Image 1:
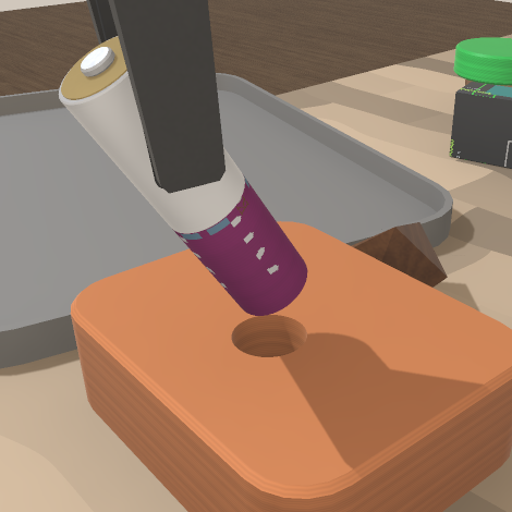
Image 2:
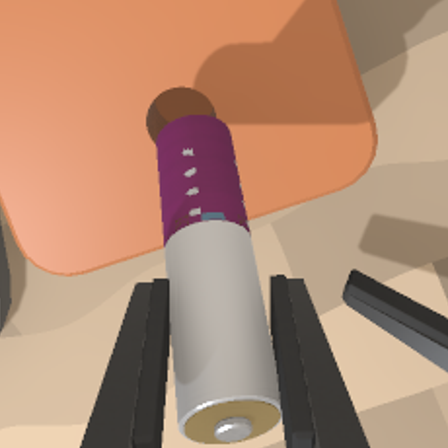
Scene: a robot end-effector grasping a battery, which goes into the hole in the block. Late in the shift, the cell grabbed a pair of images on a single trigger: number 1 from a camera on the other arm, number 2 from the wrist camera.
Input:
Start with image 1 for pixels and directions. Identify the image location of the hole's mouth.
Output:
[269, 335]
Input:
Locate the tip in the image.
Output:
[273, 284]
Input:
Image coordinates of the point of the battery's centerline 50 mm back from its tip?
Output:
[100, 65]
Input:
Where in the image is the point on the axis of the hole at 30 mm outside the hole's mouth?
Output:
[264, 191]
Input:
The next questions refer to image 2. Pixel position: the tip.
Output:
[193, 139]
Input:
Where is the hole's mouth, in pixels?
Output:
[181, 121]
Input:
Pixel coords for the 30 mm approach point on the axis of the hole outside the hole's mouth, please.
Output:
[173, 171]
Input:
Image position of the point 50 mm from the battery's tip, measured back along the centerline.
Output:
[232, 423]
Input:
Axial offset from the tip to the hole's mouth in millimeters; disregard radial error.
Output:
12.8 mm
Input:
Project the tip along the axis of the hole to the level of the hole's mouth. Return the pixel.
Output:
[195, 121]
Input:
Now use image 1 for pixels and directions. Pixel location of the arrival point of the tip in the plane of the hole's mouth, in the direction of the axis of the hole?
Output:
[274, 342]
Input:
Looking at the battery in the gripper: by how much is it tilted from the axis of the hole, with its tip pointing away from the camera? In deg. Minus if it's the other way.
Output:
18
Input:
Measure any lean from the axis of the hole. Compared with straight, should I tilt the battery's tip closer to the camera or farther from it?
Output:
Closer to the camera.
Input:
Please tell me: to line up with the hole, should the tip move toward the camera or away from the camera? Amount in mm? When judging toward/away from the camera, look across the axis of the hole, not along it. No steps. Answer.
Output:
away, 2.7 mm
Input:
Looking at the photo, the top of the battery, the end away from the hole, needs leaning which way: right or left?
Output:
right
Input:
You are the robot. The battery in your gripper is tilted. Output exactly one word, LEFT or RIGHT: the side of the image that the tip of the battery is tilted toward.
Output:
RIGHT
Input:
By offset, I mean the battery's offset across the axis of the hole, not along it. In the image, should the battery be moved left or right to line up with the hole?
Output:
Left
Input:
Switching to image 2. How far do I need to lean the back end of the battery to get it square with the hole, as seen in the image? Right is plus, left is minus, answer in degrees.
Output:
-10°
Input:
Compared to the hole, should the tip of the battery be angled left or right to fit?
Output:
Right.
